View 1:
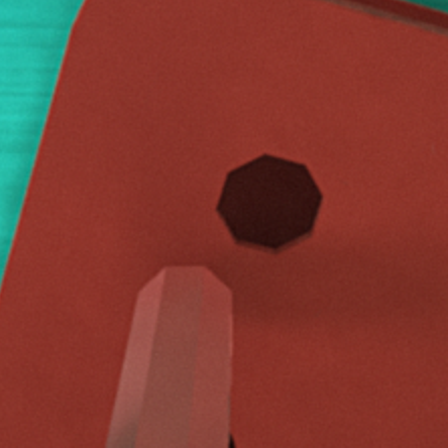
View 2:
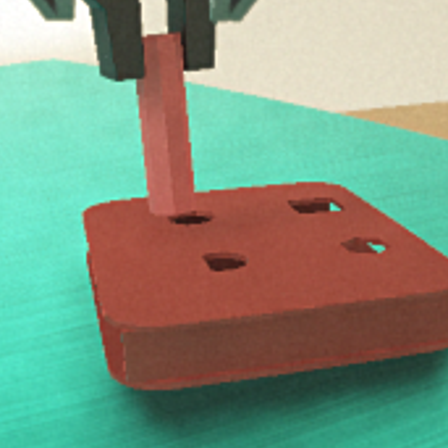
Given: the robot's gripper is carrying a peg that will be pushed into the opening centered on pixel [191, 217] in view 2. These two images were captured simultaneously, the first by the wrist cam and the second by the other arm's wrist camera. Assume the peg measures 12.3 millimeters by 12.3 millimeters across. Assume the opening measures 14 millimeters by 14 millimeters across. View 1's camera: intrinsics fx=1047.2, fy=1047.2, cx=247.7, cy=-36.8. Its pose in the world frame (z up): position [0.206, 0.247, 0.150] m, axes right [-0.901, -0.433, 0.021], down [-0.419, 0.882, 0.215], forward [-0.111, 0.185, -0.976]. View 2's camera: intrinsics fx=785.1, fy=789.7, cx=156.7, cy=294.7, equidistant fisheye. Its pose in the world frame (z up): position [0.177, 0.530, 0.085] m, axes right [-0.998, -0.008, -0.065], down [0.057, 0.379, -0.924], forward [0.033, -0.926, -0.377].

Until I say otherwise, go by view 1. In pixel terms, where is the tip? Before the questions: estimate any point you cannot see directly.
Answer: [185, 309]
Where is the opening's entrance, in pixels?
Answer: [270, 204]
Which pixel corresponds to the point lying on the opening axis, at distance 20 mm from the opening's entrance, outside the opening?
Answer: [277, 279]
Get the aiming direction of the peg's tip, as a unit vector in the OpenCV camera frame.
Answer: [0.00, -0.18, 0.98]
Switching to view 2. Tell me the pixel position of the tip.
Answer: [173, 208]
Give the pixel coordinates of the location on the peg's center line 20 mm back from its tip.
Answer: [166, 139]
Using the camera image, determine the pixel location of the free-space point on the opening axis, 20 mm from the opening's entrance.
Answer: [187, 152]
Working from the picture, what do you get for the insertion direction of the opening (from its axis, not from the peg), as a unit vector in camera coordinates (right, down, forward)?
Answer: [0.07, 0.92, 0.38]
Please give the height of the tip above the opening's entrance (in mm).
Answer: 7
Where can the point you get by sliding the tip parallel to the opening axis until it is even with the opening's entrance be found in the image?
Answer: [174, 233]
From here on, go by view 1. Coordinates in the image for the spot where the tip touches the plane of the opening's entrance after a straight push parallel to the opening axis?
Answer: [187, 281]
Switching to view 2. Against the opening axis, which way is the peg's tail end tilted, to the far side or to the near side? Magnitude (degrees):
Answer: 1.1° to the far side
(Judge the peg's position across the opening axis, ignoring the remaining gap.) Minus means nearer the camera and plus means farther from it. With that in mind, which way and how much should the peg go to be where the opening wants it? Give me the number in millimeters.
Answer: +15 mm
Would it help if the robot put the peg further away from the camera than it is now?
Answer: Yes
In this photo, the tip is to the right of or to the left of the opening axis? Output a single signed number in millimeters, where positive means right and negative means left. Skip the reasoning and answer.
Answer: -5
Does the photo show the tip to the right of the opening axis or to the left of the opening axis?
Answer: Left
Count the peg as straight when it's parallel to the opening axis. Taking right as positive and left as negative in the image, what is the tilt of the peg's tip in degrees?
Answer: 2.1°
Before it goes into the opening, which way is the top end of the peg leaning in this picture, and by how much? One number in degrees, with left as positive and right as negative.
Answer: 2.1°
